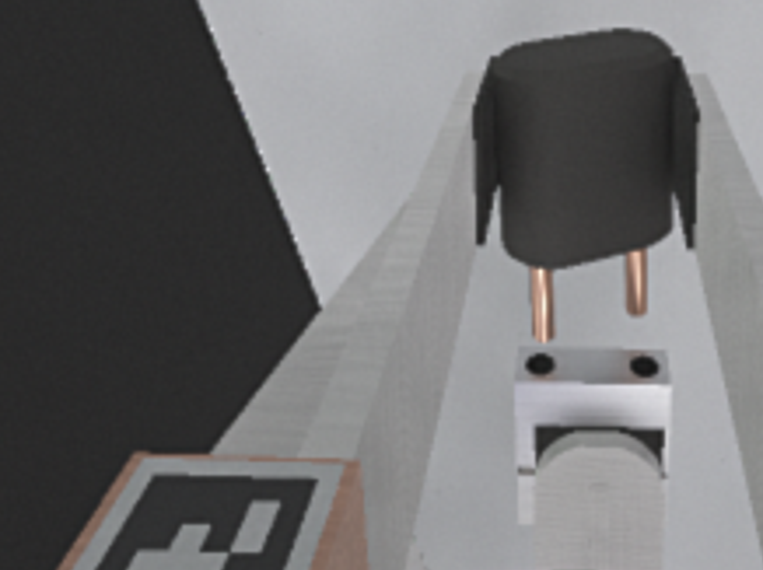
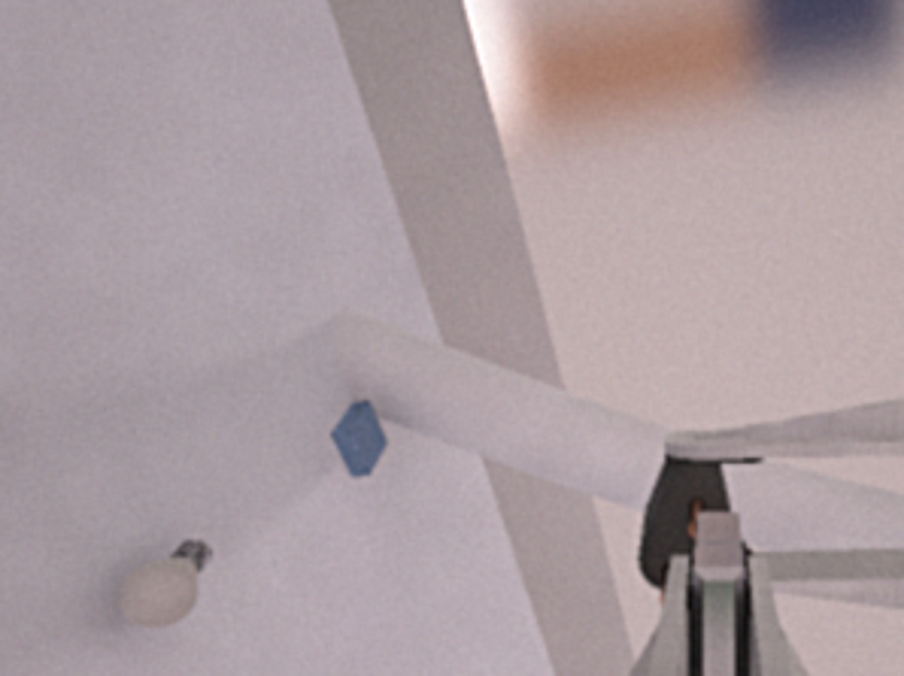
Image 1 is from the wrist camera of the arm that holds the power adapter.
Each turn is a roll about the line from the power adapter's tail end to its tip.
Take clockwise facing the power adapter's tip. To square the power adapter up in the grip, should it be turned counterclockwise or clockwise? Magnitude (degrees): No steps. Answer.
22° counterclockwise

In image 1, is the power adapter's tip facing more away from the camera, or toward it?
Away

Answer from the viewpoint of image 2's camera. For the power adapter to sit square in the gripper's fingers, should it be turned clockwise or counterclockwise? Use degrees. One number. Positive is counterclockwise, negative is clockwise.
22
